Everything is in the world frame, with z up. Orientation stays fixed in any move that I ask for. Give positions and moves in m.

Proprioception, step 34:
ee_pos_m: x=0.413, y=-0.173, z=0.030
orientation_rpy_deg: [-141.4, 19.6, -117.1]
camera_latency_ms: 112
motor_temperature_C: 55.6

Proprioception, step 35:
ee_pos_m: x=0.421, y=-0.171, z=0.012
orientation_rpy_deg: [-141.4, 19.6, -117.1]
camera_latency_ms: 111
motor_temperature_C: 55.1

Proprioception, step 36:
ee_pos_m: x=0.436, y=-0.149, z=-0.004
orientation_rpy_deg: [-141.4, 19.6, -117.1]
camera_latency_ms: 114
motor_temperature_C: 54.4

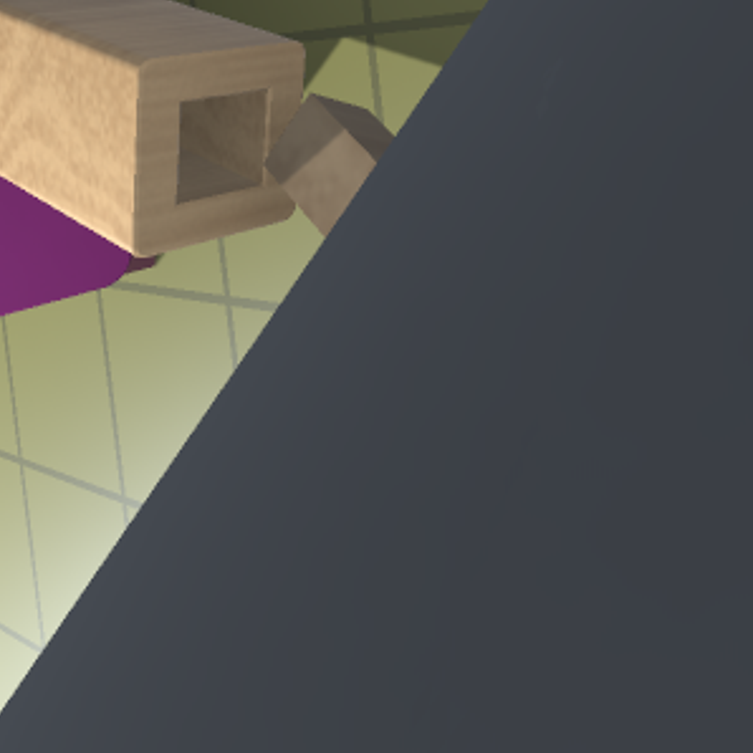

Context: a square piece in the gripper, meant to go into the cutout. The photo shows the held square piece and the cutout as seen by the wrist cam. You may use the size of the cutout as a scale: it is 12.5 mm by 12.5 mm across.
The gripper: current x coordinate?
0.436
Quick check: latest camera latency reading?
114 ms
